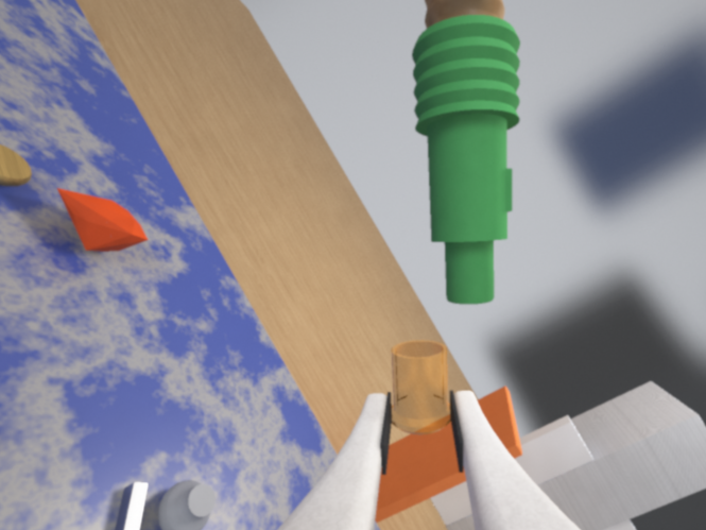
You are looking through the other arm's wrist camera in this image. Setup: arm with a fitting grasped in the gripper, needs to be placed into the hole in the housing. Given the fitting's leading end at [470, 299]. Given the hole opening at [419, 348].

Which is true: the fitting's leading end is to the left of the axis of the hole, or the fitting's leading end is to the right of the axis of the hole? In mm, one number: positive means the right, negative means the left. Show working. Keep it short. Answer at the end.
Leading end at [470, 299], hole at [419, 348]
Gap along the axis ≈ 15.4 mm
Pushed straight in, it lands at [470, 348]
Its miss has a component of 51.0 px to the right
Scale that way ≈ 3.21 px/mm
Offset = 51.0 / 3.21 = 15.9 mm
Final answer: 15.9

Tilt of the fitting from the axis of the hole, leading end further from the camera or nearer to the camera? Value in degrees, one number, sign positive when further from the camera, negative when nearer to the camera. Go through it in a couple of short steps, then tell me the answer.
If it were straight, the fitting would be seen about 79° from end-on
It's seen about 78° from end-on
Its rear end leans 79 - 78 = 1° nearer to the camera, so its leading end points further from the camera
Final answer: 1

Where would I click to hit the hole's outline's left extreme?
[395, 348]

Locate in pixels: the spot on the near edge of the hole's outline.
[417, 357]

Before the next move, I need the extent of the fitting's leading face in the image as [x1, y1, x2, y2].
[447, 295, 492, 304]

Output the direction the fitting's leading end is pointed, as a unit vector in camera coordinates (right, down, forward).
[0.04, 0.99, 0.16]
